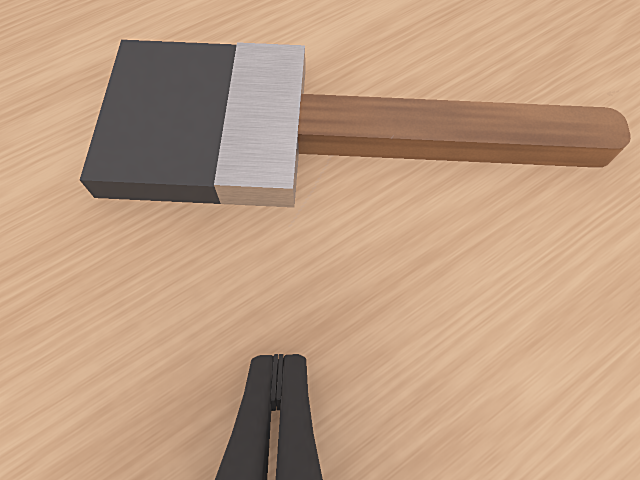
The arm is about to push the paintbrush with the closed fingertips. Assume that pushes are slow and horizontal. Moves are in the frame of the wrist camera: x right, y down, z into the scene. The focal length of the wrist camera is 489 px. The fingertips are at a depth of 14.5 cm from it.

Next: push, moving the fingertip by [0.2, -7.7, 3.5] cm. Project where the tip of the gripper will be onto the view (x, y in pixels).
[291, 127]

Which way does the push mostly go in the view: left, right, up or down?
up

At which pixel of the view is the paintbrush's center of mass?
[293, 123]

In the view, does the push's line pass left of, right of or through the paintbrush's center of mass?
Through it

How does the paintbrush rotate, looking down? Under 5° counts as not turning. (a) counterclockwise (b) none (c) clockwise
b
